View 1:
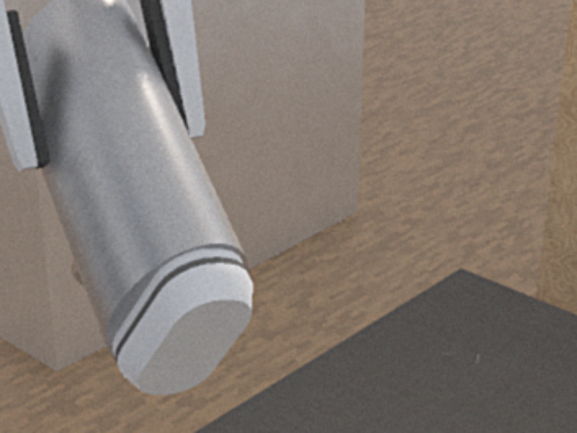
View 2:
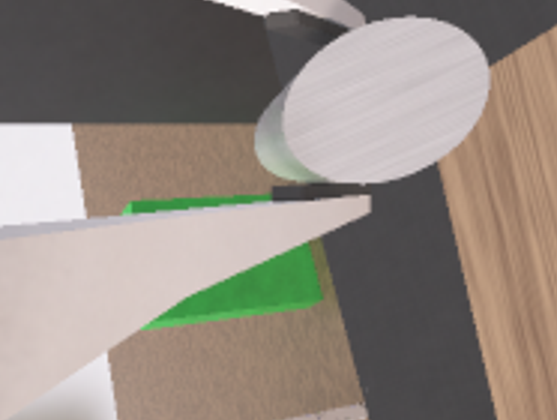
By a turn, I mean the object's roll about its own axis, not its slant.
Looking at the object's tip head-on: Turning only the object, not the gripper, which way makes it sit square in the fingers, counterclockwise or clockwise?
counterclockwise
